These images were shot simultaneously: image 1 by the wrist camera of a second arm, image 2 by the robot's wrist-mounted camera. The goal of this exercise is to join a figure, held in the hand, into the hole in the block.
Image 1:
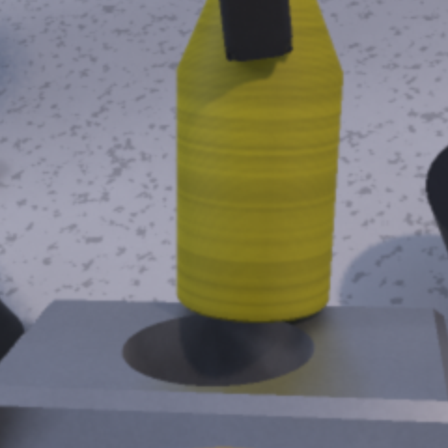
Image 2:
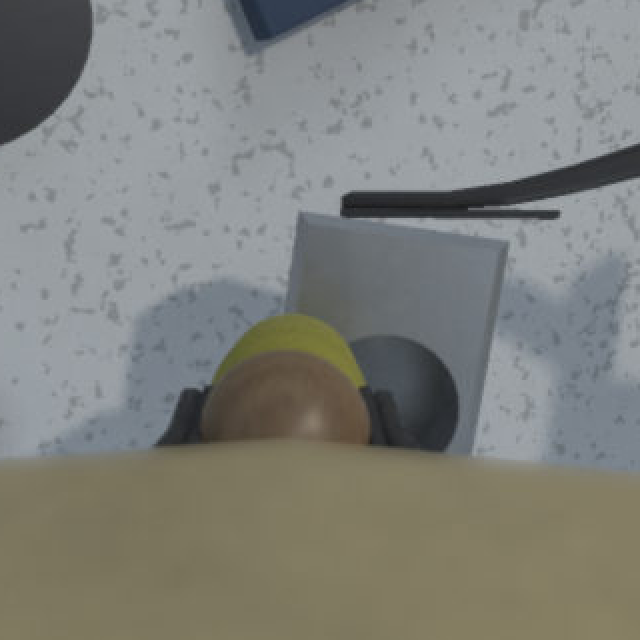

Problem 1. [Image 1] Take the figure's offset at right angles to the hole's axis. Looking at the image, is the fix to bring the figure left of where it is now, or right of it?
The fix is to bring it left.

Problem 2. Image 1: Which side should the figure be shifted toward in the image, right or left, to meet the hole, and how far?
Left, 5 mm

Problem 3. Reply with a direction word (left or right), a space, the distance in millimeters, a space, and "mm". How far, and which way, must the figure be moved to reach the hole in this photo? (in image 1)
left 5 mm

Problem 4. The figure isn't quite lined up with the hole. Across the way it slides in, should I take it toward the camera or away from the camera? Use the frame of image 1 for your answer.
toward

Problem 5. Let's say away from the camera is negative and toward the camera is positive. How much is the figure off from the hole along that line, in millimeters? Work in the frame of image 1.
-16 mm

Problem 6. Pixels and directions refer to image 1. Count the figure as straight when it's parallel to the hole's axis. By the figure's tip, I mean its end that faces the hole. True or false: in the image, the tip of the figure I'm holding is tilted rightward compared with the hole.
False

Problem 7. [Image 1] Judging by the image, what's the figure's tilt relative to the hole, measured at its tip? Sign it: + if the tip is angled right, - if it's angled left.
-2°

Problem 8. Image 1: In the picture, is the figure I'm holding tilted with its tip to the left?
Yes
